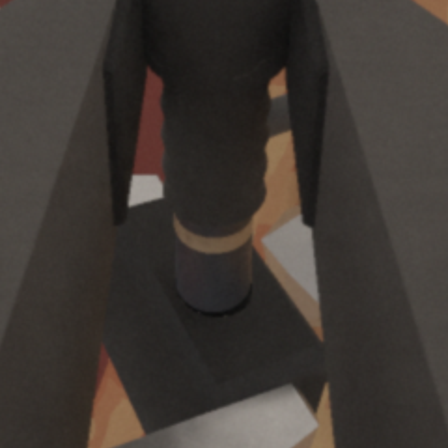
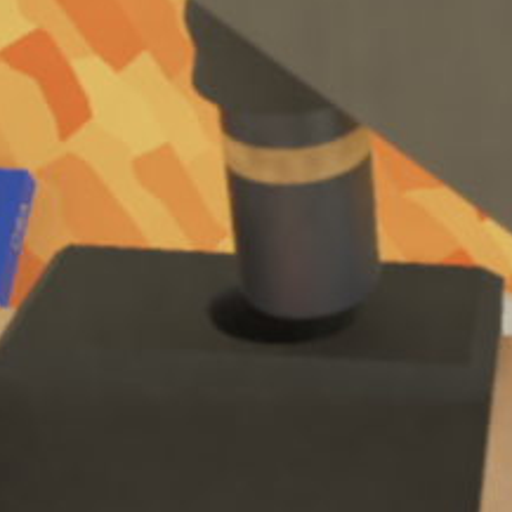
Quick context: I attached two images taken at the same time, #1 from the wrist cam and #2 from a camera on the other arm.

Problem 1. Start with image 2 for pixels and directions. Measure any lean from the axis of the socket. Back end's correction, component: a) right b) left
a
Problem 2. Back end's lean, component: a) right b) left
b
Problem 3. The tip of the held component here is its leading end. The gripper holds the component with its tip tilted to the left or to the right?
The tip is tilted to the right.
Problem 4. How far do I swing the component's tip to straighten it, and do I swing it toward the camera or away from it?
5.7°, toward the camera
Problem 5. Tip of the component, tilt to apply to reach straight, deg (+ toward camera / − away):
5.7°
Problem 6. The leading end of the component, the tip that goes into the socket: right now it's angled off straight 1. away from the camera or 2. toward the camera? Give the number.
1
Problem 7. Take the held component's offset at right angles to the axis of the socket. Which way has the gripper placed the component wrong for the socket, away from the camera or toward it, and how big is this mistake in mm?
Toward the camera, 2.4 mm.
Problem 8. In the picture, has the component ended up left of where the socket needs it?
No
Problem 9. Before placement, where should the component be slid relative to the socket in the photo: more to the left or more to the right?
It should be slid more to the left.
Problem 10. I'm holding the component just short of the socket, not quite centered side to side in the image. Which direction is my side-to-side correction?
Leftward.
